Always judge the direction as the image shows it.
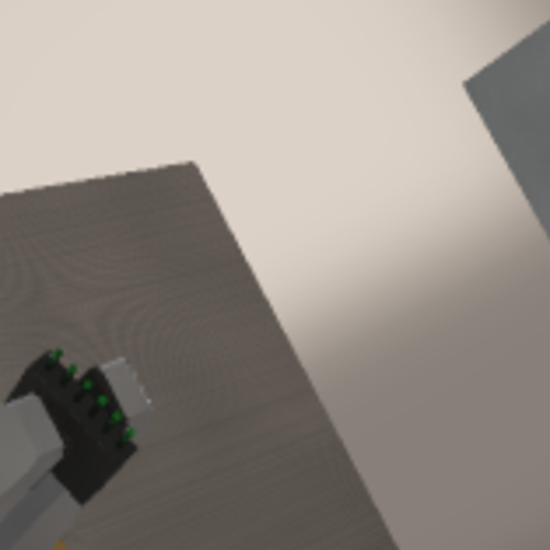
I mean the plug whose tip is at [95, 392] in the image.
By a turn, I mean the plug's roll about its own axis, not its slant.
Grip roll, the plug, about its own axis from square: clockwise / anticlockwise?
Anticlockwise
